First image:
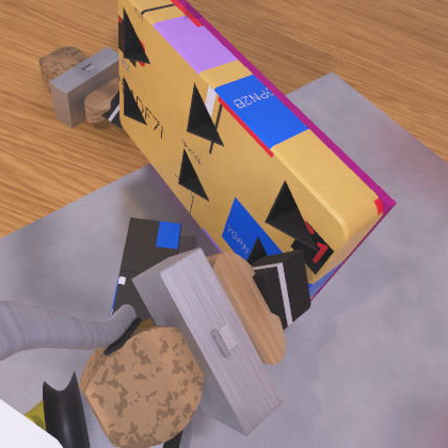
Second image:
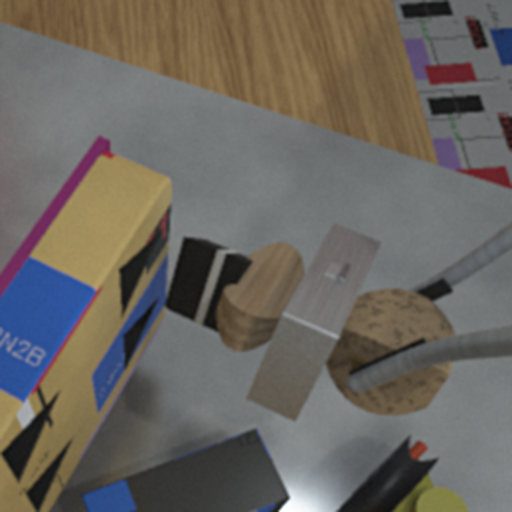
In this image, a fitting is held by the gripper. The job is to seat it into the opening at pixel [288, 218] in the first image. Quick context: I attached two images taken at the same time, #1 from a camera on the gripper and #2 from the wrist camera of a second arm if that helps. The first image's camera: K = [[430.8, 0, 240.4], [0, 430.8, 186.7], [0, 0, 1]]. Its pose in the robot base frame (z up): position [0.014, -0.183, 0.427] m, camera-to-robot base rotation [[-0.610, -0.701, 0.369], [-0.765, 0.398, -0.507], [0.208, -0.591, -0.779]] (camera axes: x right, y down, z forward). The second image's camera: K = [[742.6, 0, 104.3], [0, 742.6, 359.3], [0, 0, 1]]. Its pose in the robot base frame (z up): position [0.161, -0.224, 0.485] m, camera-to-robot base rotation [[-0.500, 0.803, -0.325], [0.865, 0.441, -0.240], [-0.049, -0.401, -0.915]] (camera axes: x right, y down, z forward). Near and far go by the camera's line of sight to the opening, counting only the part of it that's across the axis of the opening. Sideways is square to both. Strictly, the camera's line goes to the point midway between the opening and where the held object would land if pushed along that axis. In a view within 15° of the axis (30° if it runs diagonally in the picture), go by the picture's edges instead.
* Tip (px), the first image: (292, 270)
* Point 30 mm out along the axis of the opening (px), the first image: (232, 252)
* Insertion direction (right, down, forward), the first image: [0.76, -0.40, 0.51]
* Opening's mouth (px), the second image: (135, 272)
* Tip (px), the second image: (183, 260)
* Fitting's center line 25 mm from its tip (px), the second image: (253, 291)
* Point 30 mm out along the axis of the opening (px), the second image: (221, 313)
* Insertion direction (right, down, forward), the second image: [-0.86, -0.44, 0.24]
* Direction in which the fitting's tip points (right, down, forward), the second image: [-0.87, -0.42, 0.24]
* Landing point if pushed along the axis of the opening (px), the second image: (159, 249)
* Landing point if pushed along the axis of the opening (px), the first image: (307, 259)

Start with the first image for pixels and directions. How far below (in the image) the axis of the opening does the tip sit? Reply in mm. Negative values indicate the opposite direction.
+18

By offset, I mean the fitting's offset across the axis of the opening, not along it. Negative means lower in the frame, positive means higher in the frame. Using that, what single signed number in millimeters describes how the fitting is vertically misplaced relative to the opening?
-18 mm

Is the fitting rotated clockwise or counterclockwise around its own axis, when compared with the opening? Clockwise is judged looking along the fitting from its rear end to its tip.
Clockwise

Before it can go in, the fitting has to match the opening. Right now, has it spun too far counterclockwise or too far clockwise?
clockwise

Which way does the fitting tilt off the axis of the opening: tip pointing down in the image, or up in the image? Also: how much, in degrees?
Up, 1 degree

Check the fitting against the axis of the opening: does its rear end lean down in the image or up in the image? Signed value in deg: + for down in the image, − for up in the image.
+1

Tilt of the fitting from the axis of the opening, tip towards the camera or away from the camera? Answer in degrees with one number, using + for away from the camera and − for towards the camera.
+1

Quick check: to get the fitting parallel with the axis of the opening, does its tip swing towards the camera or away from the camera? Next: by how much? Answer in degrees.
Towards, 1 degree
